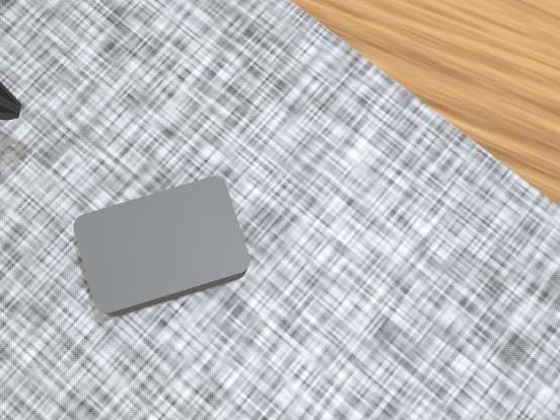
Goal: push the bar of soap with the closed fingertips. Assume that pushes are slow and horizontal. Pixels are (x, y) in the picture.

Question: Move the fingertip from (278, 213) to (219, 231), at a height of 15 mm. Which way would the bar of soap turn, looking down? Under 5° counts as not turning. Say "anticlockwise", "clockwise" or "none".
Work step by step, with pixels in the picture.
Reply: In the picture, it goes mostly left.
The center of mass is at (163, 247).
The push's line passes through the center of mass.
Pushing left, through the center of mass, slides it with almost no turn.
Answer: none
